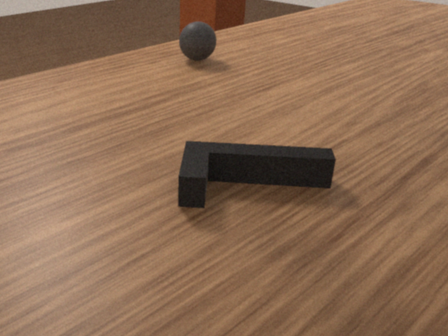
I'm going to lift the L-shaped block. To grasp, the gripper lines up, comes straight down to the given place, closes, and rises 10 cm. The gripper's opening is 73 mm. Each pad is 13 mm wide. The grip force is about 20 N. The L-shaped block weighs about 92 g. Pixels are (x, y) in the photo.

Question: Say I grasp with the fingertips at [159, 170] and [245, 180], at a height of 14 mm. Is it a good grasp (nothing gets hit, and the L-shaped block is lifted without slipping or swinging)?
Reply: Yes.
